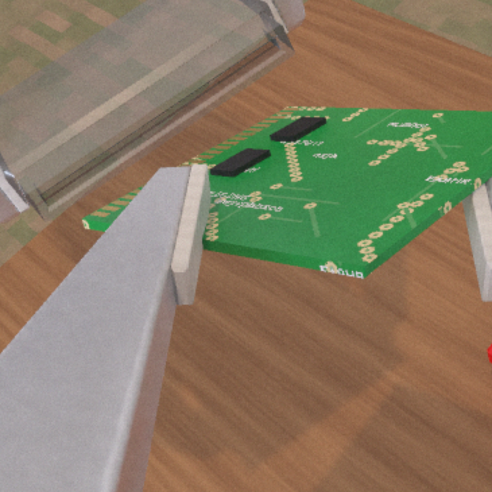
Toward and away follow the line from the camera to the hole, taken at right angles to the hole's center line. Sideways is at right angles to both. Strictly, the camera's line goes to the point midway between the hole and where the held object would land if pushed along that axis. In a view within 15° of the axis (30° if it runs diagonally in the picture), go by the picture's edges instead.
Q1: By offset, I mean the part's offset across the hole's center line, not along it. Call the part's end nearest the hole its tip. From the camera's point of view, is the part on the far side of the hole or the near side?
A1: The far side
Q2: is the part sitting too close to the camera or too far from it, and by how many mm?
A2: too far from the camera, 2.4 mm
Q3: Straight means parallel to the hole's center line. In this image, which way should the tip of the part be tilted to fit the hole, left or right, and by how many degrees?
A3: Right, 28 degrees
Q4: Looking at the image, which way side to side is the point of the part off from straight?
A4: Left
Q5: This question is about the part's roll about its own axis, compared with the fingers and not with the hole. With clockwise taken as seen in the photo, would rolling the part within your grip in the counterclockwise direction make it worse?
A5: Yes
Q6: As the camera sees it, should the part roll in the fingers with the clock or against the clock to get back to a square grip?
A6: with the clock
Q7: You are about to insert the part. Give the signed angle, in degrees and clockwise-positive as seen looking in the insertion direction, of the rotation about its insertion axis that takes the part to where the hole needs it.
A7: -20°
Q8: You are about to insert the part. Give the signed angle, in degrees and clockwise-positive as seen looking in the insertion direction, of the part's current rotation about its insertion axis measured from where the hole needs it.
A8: +20°
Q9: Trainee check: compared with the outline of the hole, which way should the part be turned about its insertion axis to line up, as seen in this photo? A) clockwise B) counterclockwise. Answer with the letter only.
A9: B
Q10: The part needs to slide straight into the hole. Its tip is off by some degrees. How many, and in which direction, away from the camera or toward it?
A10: 3 degrees, away from the camera.
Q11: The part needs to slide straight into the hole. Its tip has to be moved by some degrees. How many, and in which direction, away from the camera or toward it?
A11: 3 degrees, toward the camera.
